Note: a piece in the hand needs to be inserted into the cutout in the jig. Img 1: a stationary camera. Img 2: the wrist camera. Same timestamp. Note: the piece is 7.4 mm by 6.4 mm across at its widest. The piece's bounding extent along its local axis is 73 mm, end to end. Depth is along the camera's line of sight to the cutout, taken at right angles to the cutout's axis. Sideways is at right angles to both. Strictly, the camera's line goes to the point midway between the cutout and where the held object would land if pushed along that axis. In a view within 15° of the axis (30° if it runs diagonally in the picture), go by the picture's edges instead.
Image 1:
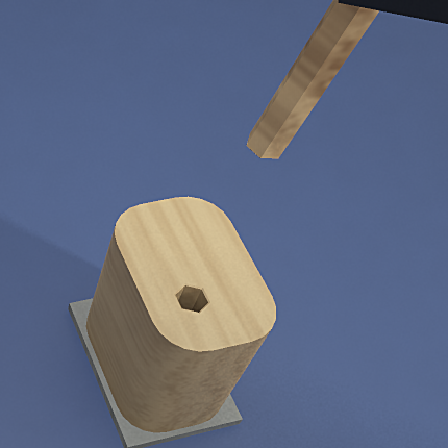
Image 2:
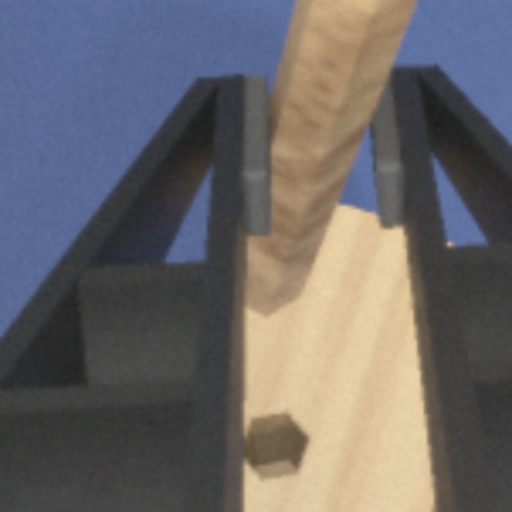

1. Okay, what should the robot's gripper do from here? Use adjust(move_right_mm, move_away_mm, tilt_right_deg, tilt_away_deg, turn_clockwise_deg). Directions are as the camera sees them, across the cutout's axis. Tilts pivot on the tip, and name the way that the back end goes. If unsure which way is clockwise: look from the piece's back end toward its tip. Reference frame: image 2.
adjust(0.0, -0.1, -7, 4, 22)
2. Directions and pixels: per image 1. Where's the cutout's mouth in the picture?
(192, 298)
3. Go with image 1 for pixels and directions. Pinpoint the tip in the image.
(263, 147)
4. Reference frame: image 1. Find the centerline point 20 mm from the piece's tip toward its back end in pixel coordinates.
(316, 65)
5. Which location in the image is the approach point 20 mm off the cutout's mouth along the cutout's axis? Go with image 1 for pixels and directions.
(216, 247)
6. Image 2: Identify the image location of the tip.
(264, 277)
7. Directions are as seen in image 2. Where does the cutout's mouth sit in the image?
(274, 444)
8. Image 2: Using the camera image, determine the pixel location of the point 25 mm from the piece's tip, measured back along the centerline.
(295, 182)
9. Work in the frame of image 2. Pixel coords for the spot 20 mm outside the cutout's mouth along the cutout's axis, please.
(270, 388)
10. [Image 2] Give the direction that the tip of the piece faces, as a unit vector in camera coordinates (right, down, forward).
[-0.16, 0.51, 0.85]
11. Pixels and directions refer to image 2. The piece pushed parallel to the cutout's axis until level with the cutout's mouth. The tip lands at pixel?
(274, 443)
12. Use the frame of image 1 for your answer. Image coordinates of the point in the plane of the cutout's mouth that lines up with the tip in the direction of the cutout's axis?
(192, 297)
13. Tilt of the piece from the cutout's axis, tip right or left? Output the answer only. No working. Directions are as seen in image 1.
Left
